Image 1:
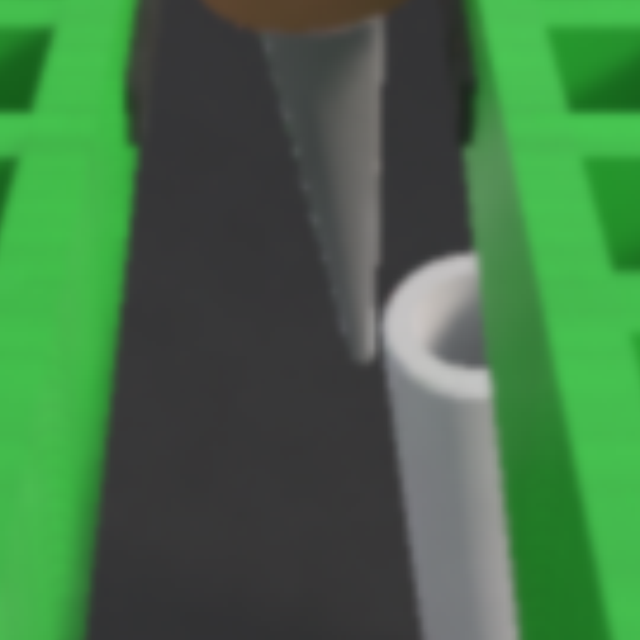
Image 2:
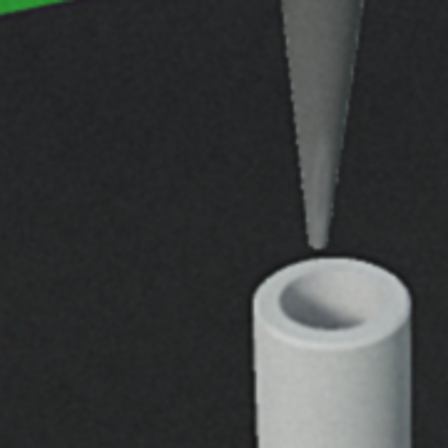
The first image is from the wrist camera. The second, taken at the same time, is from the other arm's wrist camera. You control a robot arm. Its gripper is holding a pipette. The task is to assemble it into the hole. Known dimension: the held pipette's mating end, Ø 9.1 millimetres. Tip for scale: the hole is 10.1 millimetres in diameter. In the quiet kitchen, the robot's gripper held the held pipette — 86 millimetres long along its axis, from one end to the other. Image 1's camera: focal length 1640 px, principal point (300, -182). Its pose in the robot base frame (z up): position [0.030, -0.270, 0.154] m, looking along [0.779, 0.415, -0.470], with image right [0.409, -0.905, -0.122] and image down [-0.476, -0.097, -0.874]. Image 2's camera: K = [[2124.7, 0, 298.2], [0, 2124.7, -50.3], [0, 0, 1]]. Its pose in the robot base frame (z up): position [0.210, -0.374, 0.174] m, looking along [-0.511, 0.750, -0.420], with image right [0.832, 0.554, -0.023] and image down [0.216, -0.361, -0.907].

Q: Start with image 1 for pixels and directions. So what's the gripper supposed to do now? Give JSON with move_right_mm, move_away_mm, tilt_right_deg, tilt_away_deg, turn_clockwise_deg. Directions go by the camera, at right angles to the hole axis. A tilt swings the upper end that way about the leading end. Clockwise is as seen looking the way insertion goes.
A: {"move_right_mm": 9.2, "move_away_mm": 2.5, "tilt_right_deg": -1, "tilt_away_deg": -2, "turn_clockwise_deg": 0}
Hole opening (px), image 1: (477, 319)
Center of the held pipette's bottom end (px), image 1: (361, 353)
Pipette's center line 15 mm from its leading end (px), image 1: (342, 198)
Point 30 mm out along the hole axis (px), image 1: (446, 2)
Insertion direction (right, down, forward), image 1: [0.12, 0.87, 0.47]
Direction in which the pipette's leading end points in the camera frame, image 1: [0.11, 0.89, 0.44]
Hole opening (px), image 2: (331, 299)
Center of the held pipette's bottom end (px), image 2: (318, 243)
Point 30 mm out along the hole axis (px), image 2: (326, 18)
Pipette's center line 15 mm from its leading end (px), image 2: (320, 112)
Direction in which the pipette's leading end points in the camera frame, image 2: [-0.01, 0.90, 0.44]
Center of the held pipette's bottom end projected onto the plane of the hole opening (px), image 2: (318, 245)
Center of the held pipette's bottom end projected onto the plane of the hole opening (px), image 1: (361, 356)
